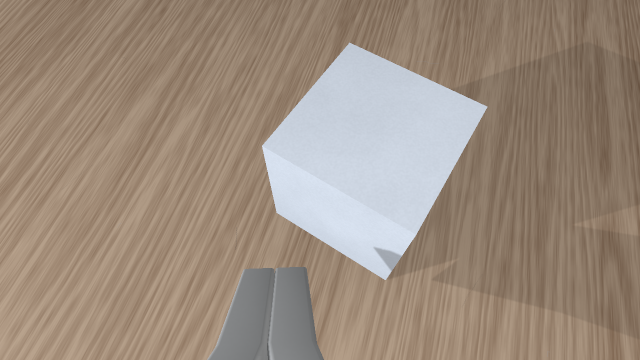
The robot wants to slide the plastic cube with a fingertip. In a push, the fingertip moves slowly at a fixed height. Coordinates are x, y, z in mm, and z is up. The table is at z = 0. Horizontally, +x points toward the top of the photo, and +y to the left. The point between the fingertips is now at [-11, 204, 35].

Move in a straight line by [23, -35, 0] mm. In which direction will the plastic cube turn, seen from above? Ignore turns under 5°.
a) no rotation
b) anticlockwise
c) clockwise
b

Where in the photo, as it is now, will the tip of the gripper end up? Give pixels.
[392, 217]

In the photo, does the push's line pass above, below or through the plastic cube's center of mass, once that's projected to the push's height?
Below it

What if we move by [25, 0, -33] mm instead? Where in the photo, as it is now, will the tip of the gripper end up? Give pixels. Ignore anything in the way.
[287, 246]
